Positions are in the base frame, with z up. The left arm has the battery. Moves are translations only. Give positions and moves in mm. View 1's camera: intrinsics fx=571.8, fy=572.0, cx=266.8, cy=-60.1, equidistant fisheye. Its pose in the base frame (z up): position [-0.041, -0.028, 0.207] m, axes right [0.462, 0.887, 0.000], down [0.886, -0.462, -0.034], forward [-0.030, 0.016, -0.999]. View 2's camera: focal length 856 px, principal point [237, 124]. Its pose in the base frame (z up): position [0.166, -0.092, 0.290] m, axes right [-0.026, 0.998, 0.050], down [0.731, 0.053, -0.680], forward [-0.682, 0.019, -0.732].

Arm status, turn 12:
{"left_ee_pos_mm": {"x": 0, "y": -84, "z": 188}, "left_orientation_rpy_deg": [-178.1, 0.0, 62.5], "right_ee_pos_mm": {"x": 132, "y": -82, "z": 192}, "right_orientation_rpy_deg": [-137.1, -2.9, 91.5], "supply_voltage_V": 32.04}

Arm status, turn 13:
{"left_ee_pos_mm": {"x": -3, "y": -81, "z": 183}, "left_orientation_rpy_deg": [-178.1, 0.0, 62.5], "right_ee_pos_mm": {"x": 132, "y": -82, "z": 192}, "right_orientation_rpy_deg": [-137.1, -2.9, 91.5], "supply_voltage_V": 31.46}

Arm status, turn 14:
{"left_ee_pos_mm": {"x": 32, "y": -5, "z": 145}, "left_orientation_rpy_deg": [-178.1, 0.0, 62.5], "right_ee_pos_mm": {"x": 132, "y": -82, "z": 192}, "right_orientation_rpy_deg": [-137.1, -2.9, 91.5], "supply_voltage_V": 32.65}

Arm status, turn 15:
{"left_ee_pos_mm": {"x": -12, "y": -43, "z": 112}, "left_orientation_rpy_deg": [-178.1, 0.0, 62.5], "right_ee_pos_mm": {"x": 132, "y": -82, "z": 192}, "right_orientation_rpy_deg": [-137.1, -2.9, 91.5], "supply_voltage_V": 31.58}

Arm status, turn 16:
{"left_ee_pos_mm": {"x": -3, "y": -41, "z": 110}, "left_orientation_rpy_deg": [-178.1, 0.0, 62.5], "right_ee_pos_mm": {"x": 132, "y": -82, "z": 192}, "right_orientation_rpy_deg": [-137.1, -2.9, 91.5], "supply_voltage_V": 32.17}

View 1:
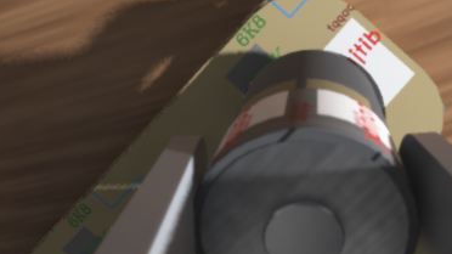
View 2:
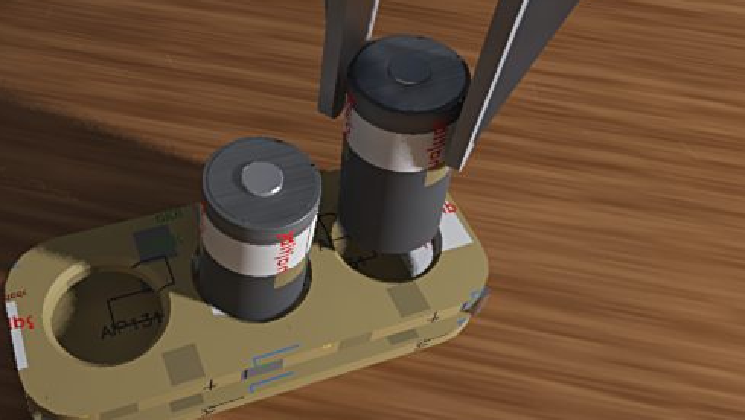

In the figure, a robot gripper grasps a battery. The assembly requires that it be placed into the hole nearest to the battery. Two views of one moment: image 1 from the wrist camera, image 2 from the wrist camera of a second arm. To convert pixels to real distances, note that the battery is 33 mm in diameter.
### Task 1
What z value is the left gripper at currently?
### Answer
110
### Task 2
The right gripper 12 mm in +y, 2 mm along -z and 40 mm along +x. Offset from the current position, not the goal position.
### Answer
{"x": 40, "y": 12, "z": -2}
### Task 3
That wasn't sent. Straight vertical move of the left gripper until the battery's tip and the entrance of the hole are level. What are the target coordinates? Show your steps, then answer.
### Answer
Now at {"x": -3, "y": -41, "z": 110}
Move by {"x": 0, "y": 0, "z": -7}
x: -3 + 0 = -3
y: -41 + 0 = -41
z: 110 - 7 = 103
Final answer: {"x": -3, "y": -41, "z": 103}
